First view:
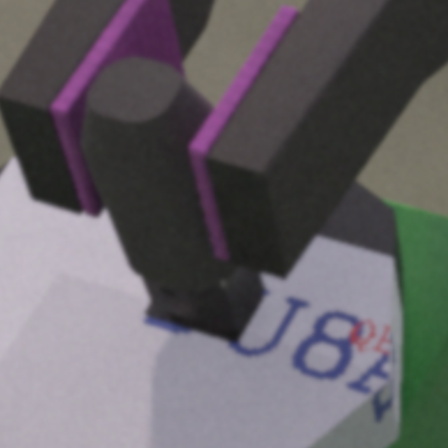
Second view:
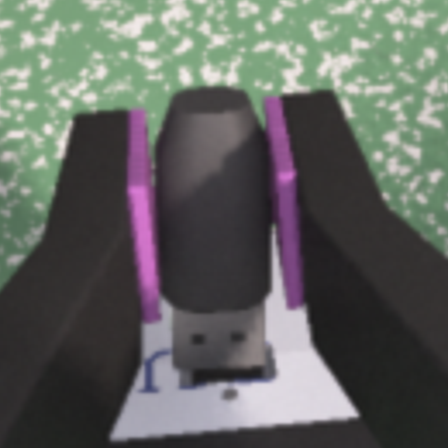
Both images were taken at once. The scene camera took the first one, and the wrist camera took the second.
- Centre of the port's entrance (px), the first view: [204, 304]
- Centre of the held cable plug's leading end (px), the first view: [209, 298]
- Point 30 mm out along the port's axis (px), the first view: [151, 122]
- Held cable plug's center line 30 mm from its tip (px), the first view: [142, 114]
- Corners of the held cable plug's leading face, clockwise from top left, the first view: [179, 263], [266, 288], [240, 334], [151, 308]
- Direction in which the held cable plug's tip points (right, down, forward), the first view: [0.25, 0.59, 0.77]
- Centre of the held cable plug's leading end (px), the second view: [218, 354]
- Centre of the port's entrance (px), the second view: [226, 365]
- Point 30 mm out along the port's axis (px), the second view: [209, 143]
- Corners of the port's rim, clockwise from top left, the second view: [177, 353], [272, 344], [277, 377], [179, 386]
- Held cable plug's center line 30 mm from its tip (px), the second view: [211, 128]
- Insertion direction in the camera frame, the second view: [0.06, 0.90, 0.44]
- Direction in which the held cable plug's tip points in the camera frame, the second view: [0.02, 0.91, 0.42]
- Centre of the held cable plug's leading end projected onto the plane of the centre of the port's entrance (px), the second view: [219, 365]
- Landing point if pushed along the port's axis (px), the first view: [211, 307]
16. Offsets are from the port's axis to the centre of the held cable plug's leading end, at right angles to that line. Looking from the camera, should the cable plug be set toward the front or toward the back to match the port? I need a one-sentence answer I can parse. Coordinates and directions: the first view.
It should be set toward the back.
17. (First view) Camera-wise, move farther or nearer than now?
Farther
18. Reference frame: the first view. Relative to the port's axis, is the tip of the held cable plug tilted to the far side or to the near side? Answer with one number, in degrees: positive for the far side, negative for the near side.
-1
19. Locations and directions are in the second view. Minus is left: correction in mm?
0.9 mm
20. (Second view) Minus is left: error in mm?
-0.9 mm
